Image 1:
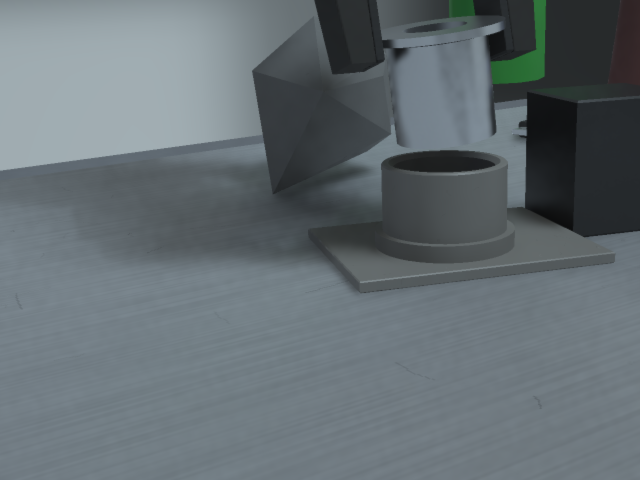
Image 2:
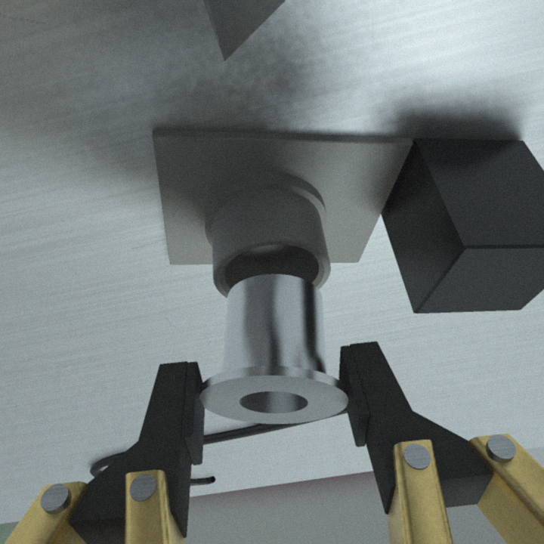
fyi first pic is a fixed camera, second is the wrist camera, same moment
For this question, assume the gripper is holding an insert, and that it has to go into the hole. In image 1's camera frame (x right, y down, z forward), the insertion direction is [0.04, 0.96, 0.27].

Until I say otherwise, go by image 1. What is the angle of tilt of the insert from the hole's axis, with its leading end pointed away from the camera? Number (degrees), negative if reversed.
3
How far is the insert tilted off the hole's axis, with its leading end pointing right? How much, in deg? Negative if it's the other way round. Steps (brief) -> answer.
Leading end at (446, 136)
20 mm back along its center line: (437, 56)
If it were straight, that would be at (445, 55)
The difference has a component of 8.0 px left
At about 4.1 px/mm, that's 8.0 / 4.1 = 2.0 mm
Its tail end leans asin(2.0 / 20) = 6° that way, so its leading end points right
Final answer: 6
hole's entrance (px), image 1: (444, 161)
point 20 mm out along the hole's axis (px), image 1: (443, 82)
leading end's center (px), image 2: (275, 300)
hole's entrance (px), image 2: (272, 277)
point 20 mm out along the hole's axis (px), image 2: (280, 344)
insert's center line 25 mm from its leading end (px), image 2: (273, 393)
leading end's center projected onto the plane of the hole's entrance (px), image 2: (272, 280)
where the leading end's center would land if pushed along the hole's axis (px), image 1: (446, 161)
